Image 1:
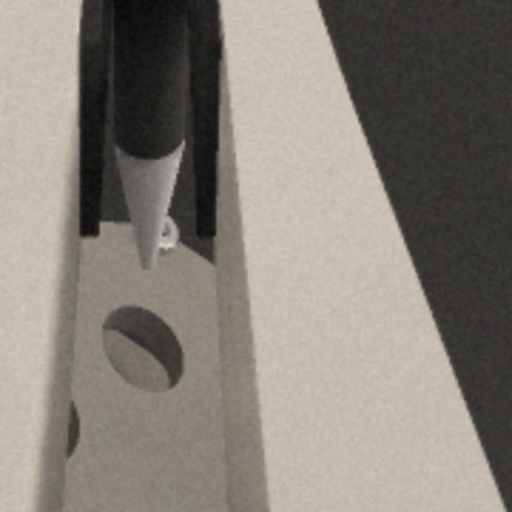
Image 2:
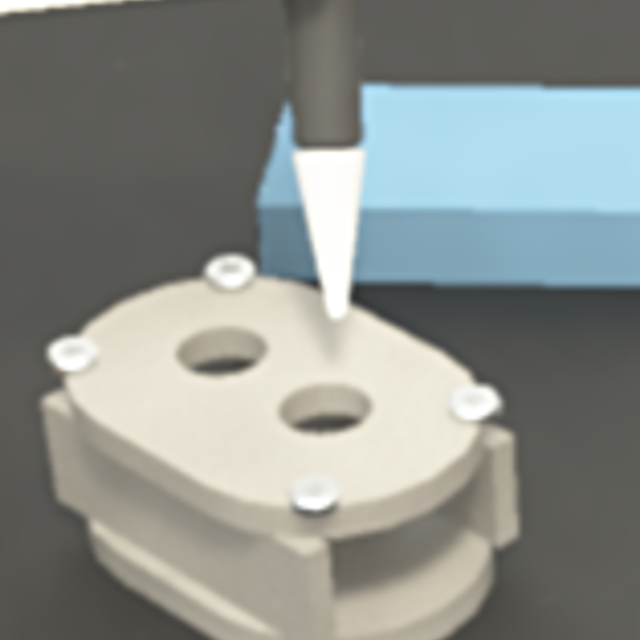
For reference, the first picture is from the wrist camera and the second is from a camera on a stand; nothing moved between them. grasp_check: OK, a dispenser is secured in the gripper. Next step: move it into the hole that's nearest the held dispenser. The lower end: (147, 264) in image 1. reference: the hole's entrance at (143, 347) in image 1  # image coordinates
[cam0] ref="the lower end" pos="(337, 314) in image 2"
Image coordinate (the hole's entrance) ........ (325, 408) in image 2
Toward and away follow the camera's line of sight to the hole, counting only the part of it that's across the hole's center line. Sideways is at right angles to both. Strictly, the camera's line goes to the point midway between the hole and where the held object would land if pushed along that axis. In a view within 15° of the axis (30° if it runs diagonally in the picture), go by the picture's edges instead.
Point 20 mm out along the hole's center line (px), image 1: (223, 215)
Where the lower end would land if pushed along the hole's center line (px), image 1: (113, 322)
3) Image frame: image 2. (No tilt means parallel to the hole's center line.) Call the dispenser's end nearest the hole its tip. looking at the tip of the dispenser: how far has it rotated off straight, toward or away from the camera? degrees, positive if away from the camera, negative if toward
-25°
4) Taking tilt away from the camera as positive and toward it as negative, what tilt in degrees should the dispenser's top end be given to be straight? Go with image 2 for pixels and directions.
-25°
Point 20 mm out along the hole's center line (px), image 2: (309, 239)
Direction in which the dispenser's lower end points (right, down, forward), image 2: [0.03, 0.94, 0.34]
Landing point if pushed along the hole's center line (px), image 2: (344, 389)
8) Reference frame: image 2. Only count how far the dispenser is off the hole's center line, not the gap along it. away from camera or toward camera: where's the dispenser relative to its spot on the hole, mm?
away from camera, 3.5 mm
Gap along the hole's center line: 9.0 mm
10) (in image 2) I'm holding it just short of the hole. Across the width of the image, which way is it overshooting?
To the right.
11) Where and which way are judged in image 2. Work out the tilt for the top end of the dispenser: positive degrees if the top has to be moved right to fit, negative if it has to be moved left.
-2°
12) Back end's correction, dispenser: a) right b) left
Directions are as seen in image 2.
b
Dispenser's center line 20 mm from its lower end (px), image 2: (326, 115)
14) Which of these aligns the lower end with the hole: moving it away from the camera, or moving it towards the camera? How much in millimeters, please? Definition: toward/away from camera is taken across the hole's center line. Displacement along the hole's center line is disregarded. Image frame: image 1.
0.1 mm towards
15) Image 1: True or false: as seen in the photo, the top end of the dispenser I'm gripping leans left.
True
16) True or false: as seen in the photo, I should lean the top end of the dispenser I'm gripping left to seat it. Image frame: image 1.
False
